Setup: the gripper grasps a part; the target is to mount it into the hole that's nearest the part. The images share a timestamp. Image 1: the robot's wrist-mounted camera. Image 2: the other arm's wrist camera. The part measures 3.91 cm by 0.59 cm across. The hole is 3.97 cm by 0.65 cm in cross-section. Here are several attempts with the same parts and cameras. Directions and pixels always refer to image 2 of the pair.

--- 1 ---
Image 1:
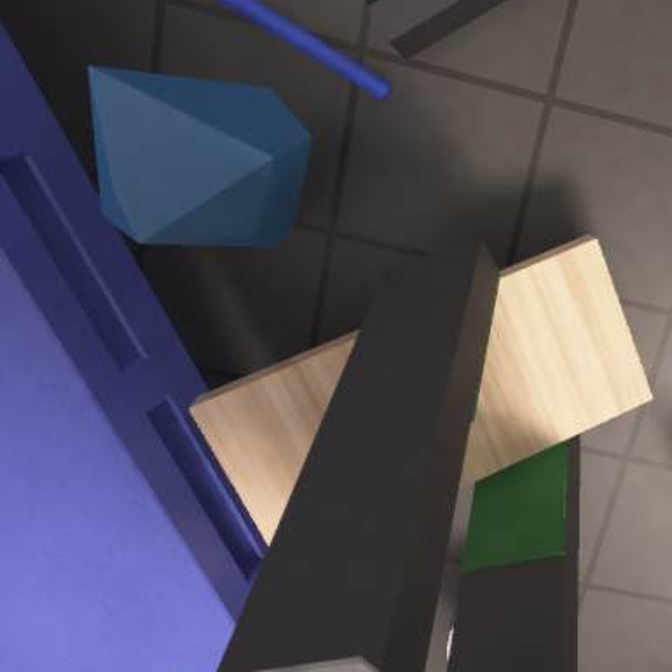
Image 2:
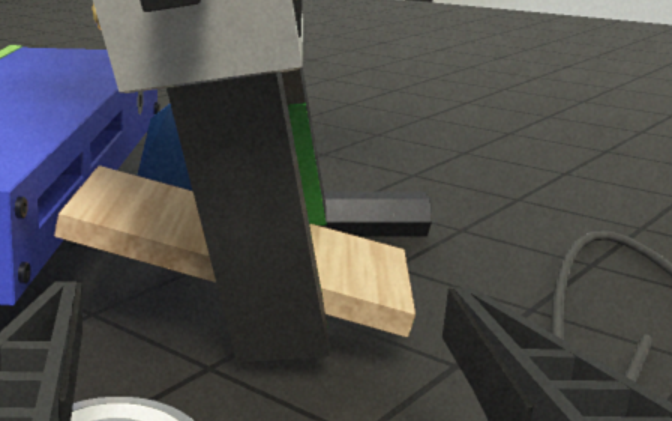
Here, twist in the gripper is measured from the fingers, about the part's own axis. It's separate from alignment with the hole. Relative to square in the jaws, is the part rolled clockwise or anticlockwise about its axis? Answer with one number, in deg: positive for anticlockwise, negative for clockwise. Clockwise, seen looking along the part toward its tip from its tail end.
-17
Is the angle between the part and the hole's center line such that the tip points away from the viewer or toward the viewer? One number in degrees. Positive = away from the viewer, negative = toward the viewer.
-5
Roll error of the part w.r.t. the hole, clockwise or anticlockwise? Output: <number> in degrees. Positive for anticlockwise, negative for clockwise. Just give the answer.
0
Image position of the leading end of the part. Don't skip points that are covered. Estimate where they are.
(77, 198)
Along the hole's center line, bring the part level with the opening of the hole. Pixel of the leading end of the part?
(60, 197)
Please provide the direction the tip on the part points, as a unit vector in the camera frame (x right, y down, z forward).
[-0.96, -0.26, 0.12]

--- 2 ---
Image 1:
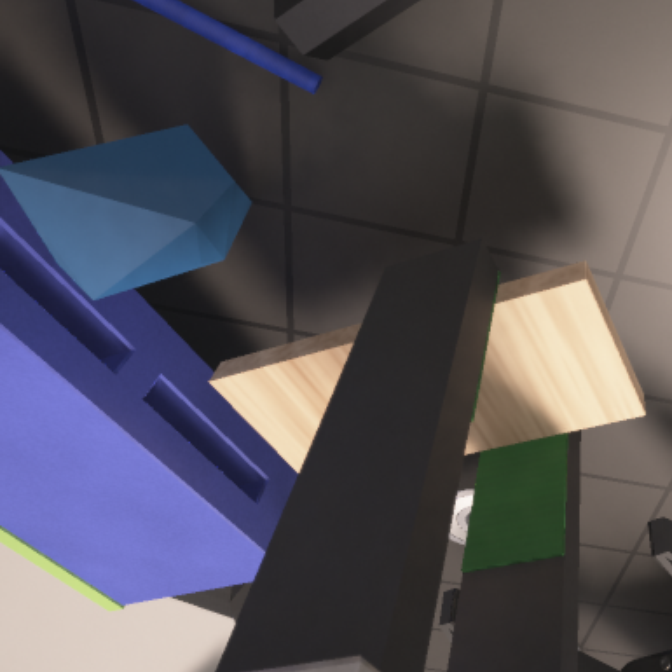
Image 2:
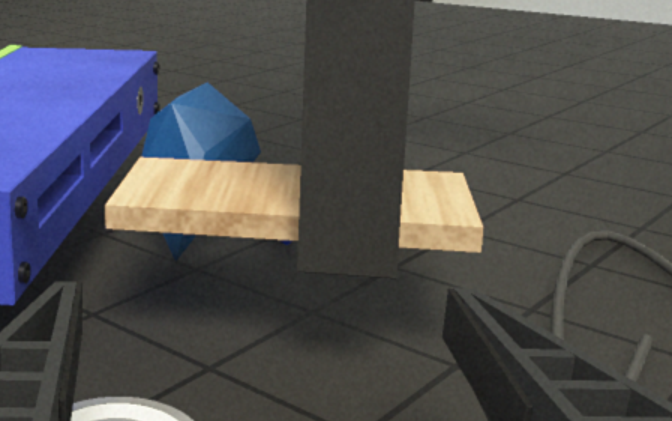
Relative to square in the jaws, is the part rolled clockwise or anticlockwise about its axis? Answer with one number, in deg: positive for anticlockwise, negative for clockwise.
0
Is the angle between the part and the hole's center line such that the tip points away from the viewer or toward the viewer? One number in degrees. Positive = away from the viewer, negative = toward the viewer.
0
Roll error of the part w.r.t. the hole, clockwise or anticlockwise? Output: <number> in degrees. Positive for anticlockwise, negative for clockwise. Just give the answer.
0
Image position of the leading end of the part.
(123, 190)
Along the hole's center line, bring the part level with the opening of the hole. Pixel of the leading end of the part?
(62, 186)
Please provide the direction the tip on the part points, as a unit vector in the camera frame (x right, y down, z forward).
[-0.98, -0.04, 0.19]
